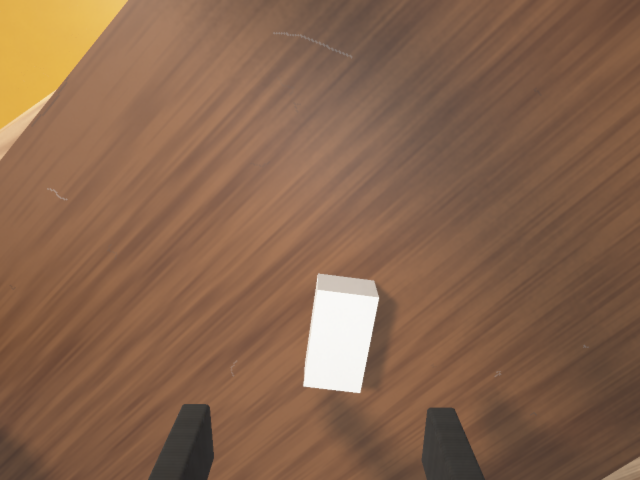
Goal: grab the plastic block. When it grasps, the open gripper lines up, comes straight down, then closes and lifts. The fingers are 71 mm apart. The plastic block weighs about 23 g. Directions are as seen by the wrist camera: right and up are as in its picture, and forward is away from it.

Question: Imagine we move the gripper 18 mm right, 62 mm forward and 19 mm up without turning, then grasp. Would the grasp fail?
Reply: No
